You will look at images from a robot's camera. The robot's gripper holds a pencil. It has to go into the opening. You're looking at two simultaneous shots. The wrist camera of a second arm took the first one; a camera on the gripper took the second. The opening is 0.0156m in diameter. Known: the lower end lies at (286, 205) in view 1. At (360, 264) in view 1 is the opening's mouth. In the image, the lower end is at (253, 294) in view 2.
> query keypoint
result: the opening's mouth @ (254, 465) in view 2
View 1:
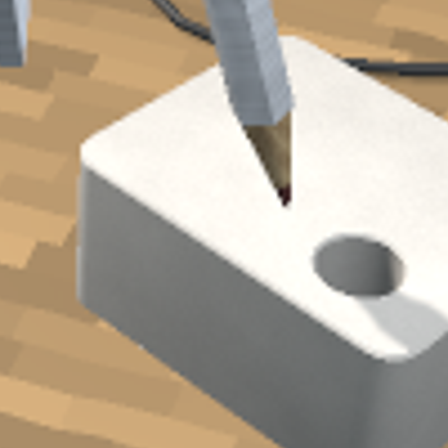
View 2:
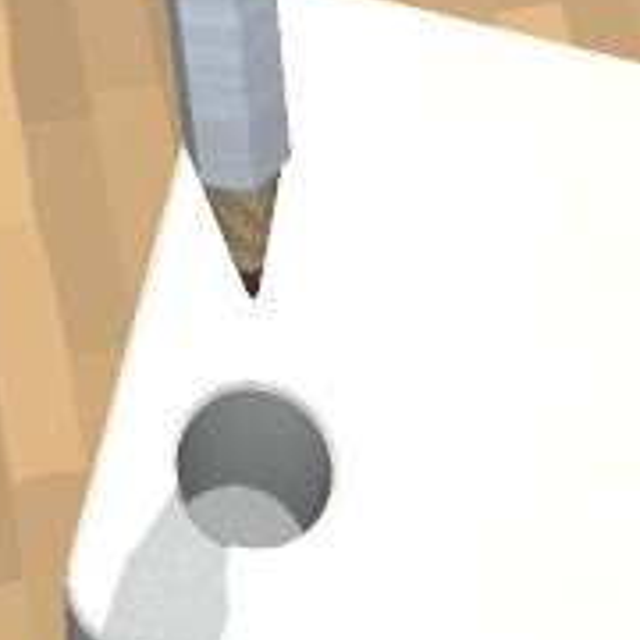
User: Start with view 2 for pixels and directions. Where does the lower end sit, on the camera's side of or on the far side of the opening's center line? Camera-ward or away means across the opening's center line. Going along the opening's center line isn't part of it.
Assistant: Far side
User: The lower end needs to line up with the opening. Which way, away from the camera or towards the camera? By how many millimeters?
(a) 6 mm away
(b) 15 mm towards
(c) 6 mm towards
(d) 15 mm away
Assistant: b
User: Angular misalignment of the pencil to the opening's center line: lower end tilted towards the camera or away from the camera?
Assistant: Towards
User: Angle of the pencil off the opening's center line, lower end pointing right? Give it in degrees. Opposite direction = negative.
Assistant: +10.1
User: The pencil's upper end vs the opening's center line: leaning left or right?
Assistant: Left
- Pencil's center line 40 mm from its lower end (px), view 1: (239, 13)
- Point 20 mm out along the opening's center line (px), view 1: (376, 173)
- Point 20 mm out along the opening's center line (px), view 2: (269, 384)
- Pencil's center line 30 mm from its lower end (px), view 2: (230, 86)
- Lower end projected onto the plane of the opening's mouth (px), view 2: (248, 320)
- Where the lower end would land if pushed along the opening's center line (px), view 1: (283, 233)
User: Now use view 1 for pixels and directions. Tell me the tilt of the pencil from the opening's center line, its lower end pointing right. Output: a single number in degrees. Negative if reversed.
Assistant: +16.2
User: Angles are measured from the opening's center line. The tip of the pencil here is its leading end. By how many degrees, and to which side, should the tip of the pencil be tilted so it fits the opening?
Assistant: 16.2° to the left
